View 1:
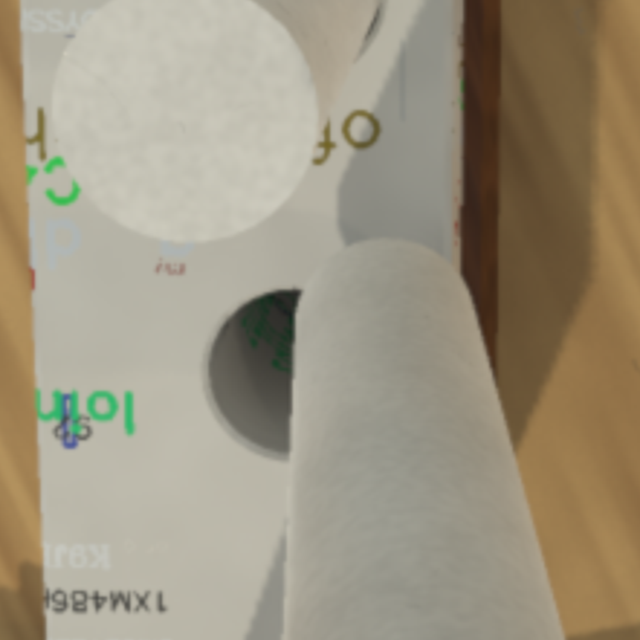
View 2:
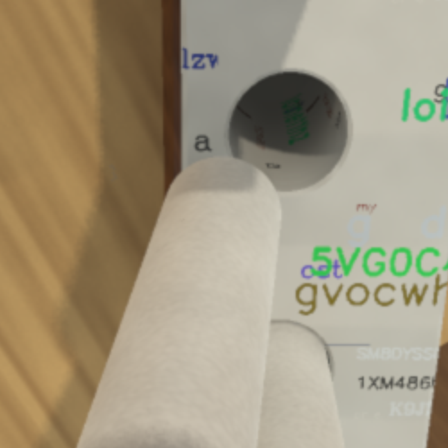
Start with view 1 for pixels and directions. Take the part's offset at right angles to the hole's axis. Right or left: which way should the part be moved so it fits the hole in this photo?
left
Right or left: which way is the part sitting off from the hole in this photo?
right
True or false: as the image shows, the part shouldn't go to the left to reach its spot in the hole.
False
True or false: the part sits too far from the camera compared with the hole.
False
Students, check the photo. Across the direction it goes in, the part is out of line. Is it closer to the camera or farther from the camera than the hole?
Closer
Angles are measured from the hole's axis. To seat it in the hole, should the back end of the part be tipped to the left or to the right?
left
